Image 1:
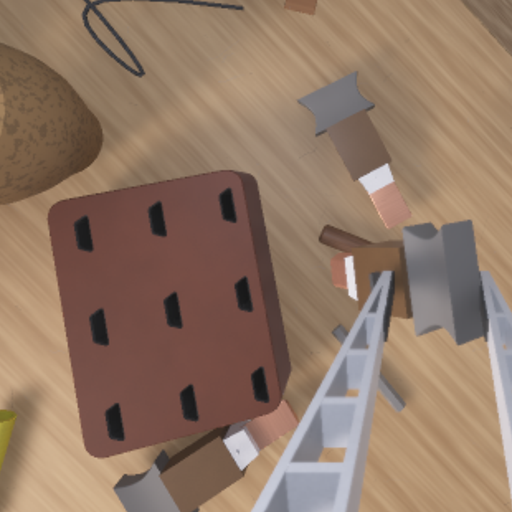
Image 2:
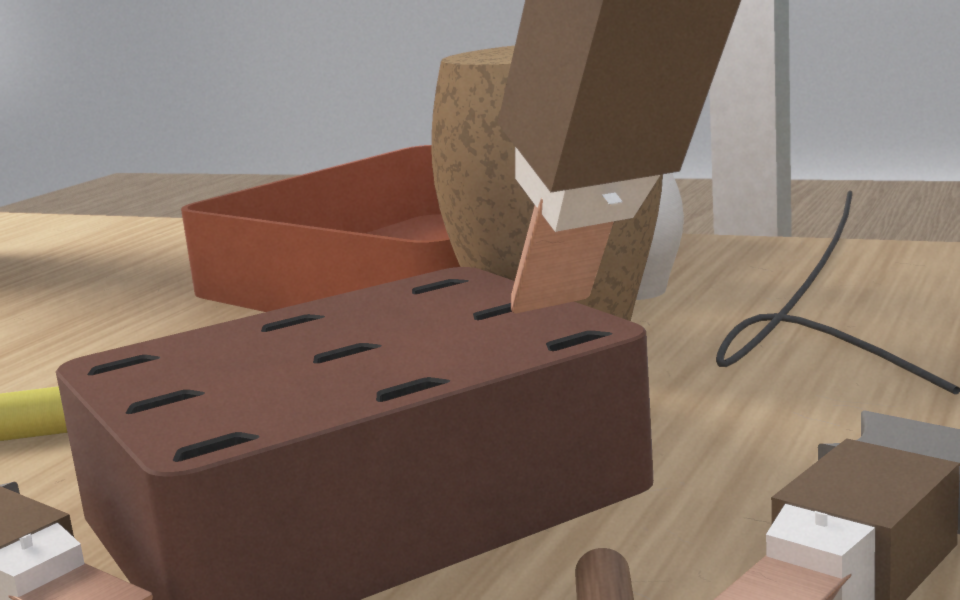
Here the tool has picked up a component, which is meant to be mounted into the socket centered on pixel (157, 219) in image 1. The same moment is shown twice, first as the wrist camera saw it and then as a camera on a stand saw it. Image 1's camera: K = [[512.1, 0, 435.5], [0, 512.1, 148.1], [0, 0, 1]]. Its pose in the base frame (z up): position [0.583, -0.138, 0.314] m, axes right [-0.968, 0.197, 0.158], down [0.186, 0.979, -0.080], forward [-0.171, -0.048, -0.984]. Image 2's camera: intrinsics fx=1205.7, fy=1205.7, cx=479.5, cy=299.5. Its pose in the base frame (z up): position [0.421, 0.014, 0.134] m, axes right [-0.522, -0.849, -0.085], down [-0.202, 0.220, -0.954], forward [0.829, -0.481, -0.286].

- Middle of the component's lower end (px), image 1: [336, 271]
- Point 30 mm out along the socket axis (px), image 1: [131, 223]
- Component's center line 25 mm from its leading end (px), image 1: [363, 273]
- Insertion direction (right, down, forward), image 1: [-0.16, 0.08, 0.98]
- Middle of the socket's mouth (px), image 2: [500, 310]
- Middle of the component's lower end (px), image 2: [545, 297]
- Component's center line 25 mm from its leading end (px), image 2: [576, 189]
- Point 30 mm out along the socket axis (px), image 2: [490, 198]
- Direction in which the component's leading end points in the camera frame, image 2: [-0.18, 0.73, 0.66]
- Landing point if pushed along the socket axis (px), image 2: [556, 447]
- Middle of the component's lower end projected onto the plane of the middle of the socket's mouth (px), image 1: [338, 262]
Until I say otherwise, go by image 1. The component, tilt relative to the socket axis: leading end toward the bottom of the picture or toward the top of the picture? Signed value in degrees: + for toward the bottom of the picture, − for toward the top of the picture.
5
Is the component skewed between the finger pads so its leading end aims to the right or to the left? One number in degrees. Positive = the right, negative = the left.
-38
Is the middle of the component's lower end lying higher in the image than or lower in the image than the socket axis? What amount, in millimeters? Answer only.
22.6 mm lower
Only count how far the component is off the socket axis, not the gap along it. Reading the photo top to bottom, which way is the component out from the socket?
Toward the bottom
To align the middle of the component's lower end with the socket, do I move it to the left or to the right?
Left
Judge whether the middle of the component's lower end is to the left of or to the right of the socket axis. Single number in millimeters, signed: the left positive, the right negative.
-88.3
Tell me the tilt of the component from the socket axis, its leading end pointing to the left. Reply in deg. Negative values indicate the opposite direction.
29
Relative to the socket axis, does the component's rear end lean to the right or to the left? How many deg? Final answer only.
29° right
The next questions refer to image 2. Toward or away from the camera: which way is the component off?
Toward the camera
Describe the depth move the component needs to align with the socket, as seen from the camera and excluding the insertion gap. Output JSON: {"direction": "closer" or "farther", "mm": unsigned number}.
{"direction": "farther", "mm": 90.6}
